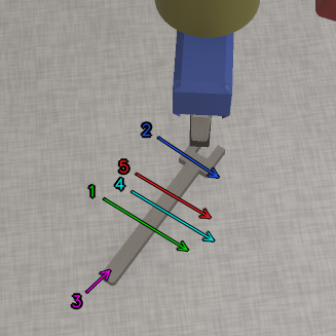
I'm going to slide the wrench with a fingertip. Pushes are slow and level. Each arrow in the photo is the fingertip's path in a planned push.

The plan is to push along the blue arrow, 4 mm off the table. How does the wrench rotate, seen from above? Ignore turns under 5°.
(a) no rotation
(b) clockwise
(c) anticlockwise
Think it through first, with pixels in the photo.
The push goes from (158, 137) to (217, 176).
In the photo, it goes mostly right.
The center of mass is at (166, 203).
The push's line passes above the center of mass.
Pushing right, above the center of mass, turns it clockwise.
Answer: b
